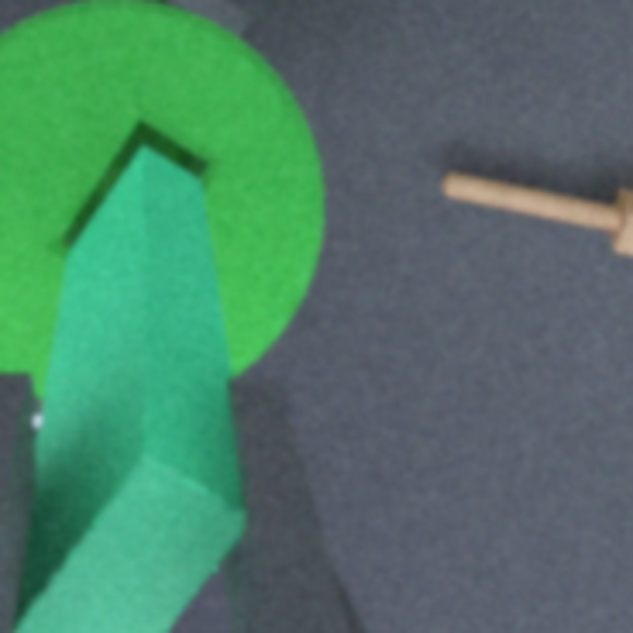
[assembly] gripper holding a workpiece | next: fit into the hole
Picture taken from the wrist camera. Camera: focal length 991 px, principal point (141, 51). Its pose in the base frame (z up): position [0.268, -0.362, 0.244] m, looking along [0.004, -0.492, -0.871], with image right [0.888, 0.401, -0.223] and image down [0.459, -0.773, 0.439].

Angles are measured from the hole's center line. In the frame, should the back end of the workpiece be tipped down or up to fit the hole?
up
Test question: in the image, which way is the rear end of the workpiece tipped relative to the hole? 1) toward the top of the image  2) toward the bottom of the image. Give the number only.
2
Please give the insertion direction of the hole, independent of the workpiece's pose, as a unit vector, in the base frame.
[0.00, -0.49, -0.87]
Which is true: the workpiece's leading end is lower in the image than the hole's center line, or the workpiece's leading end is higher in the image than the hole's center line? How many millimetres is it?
0.0 mm
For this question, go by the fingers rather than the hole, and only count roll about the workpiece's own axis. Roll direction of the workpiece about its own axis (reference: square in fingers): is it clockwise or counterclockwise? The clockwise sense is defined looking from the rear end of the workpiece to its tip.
Clockwise
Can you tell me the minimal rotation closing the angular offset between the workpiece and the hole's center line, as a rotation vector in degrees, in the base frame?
[-12, -5, 3]
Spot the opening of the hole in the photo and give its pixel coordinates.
(134, 204)
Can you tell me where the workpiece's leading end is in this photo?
(133, 217)
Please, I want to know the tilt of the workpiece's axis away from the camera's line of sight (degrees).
23
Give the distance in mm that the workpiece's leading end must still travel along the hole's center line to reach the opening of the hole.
Can't tell exactly from nearly end-on: about 5 to 24 mm. A side view would help.
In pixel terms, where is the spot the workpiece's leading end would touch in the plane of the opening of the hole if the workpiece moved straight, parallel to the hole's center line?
(134, 204)
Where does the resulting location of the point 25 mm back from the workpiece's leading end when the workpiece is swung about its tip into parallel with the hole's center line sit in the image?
(133, 247)
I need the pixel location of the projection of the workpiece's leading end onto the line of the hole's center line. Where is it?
(133, 217)
